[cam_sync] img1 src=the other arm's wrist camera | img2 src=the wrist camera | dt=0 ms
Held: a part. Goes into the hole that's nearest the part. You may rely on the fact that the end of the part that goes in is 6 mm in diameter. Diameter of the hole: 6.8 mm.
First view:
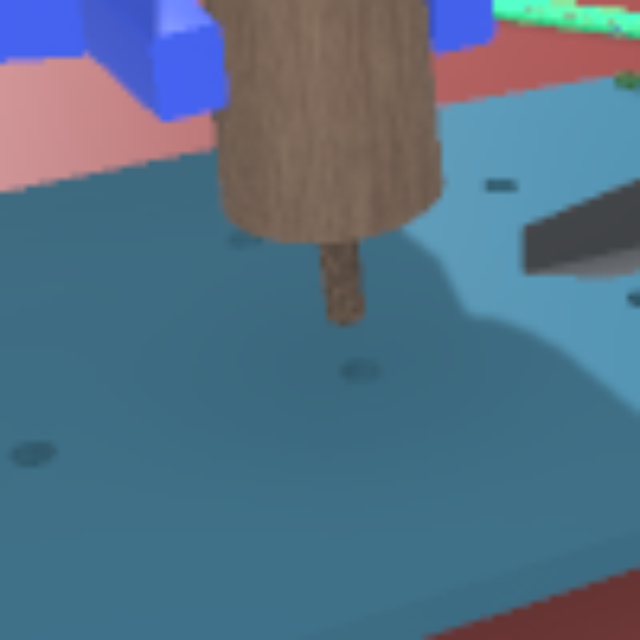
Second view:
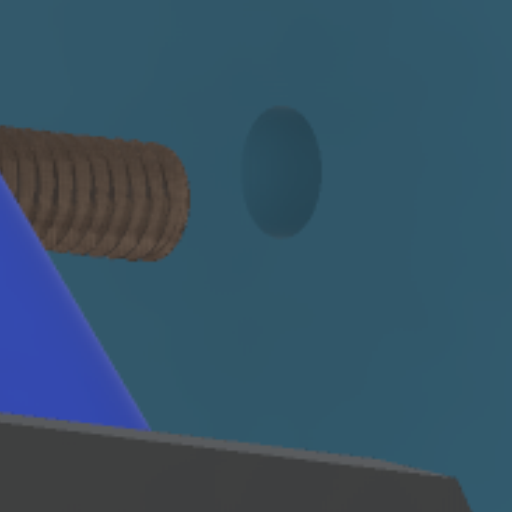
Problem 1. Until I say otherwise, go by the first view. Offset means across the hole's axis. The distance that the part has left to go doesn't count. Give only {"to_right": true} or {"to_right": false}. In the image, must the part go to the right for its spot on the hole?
{"to_right": true}
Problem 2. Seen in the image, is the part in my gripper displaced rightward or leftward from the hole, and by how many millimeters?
Leftward, 1.9 mm
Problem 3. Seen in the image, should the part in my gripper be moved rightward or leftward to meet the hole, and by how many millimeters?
Rightward, 1.9 mm
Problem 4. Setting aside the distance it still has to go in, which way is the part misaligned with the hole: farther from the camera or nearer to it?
Farther
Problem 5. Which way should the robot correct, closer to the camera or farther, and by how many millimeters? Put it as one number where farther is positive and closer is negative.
-2.5 mm
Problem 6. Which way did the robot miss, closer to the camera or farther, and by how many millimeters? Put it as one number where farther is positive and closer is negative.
+2.5 mm
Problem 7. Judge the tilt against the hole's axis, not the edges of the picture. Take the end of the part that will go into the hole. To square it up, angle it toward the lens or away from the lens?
Toward the lens
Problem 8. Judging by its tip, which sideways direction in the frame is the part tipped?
Right
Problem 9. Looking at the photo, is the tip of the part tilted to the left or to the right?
To the right.
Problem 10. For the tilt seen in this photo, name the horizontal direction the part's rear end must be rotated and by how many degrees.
Right, 3°
